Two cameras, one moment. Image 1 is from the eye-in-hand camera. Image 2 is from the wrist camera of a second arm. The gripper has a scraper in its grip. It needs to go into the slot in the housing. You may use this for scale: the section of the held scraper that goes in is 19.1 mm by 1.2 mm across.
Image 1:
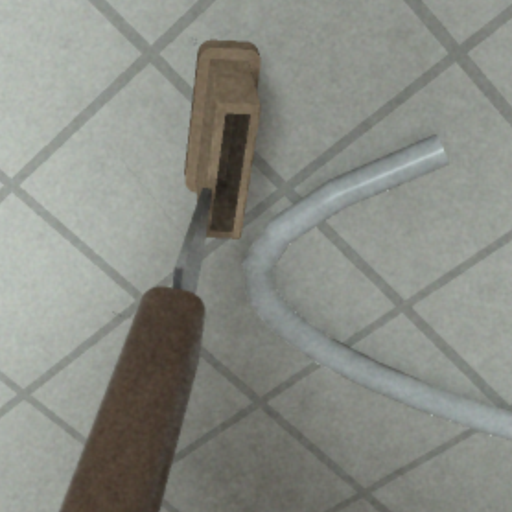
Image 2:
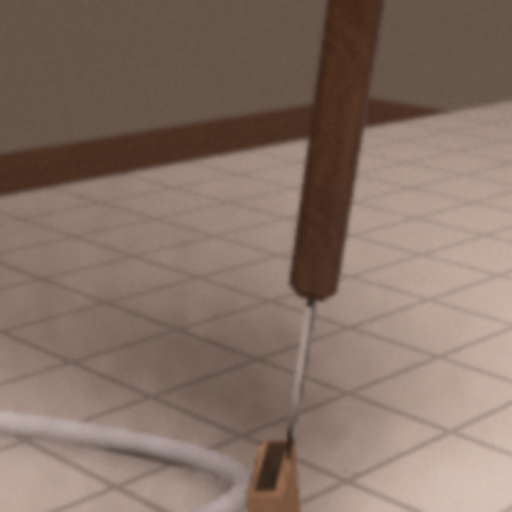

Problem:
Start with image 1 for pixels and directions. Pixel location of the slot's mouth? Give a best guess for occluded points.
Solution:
(229, 175)

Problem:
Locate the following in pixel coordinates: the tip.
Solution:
(206, 218)

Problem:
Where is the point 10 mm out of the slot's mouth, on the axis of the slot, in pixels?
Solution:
(233, 202)

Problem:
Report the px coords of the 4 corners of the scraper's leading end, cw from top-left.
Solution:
(208, 188), (212, 189), (204, 246), (201, 245)

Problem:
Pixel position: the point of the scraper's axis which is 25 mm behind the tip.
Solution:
(182, 292)

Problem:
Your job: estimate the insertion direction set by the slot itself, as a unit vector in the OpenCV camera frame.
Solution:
[0.09, -0.55, 0.83]

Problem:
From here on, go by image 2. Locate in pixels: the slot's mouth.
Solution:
(271, 465)

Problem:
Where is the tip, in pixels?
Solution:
(290, 446)

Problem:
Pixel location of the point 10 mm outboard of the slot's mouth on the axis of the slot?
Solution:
(267, 419)

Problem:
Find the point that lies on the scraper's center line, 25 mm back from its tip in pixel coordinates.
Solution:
(306, 334)

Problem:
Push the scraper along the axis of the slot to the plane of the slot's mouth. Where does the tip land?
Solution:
(290, 447)

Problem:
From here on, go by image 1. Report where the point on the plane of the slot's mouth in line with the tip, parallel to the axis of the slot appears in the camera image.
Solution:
(206, 217)

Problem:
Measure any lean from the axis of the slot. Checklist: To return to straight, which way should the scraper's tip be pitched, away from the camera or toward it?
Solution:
The tip should be pitched 3° toward the camera.

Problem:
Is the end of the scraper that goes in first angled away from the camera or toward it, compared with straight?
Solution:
away

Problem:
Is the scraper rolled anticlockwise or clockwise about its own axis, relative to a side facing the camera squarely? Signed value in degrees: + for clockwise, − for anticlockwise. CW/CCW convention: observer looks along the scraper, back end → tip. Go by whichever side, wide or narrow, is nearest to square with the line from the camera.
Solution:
-9

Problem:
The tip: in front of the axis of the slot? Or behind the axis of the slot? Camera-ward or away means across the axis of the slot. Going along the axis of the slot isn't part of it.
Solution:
behind

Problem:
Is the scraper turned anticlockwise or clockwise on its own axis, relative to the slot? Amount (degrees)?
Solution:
0 degrees

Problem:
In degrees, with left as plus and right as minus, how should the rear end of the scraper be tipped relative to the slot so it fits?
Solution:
-11°

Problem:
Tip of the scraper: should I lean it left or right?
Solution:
Left.

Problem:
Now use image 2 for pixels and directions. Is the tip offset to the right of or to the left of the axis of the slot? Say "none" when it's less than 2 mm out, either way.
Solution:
right

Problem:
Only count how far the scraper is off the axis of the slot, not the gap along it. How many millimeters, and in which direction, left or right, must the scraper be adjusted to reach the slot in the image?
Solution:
4.0 mm, left
